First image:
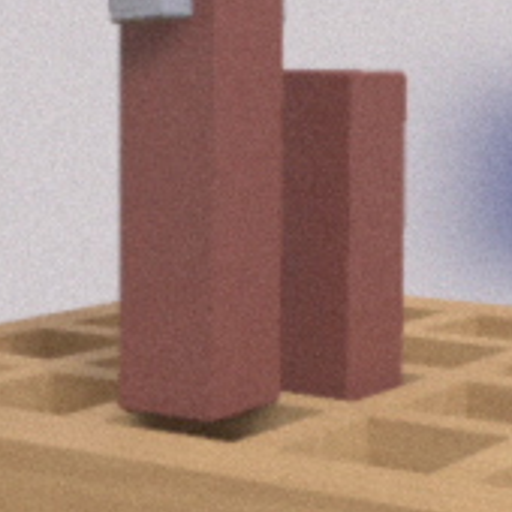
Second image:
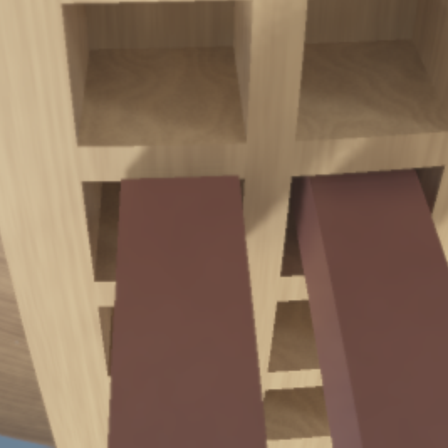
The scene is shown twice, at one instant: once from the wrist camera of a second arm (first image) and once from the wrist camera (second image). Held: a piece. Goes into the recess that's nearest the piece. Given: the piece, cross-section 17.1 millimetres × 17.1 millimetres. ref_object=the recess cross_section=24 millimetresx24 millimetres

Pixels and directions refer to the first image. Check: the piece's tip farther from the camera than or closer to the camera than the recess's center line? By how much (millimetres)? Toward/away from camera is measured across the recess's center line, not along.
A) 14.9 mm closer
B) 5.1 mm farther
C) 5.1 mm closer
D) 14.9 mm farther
B

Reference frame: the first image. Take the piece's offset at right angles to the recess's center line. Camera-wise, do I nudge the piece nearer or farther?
nearer

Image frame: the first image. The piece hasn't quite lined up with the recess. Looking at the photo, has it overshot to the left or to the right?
It has overshot to the left.

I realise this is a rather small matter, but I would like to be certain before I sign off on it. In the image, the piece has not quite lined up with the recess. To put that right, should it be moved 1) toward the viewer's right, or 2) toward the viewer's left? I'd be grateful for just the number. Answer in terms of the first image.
1

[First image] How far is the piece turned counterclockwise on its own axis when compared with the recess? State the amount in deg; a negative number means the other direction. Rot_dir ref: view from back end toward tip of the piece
1
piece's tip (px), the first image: [199, 407]
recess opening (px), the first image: [215, 416]
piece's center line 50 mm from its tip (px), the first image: [202, 74]
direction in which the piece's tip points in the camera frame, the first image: [-0.02, 1.00, 0.06]
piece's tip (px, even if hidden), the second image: [181, 213]
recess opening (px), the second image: [164, 234]
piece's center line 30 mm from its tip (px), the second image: [185, 380]
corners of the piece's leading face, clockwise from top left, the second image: [126, 178], [233, 175], [231, 245], [132, 248]
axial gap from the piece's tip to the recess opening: 0.2 mm
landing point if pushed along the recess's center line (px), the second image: [181, 213]
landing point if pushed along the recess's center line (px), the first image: [199, 408]
